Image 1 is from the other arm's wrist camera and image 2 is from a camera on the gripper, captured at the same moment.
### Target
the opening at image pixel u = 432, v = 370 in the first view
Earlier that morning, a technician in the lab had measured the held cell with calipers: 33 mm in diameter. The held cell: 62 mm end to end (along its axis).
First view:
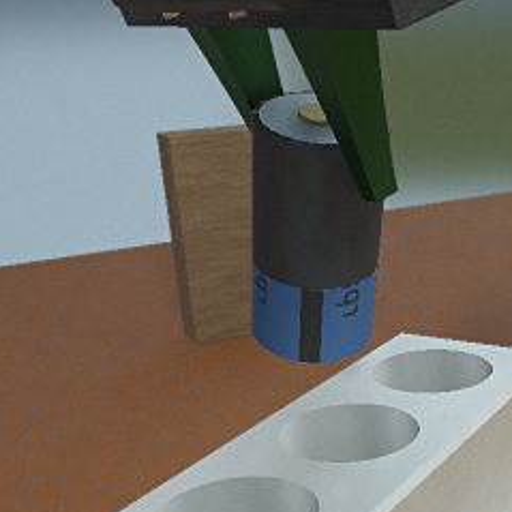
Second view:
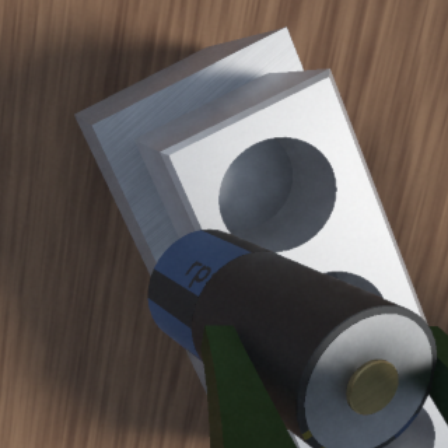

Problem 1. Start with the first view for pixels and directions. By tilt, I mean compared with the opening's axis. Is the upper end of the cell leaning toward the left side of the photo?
No
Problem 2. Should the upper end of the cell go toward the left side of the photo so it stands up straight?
Yes
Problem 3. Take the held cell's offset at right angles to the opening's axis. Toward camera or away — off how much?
7 mm away from the camera.
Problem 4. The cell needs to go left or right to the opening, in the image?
Right
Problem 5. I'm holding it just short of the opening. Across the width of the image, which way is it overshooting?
To the left.
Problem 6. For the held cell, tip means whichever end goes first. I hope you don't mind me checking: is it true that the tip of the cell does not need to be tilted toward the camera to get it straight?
No
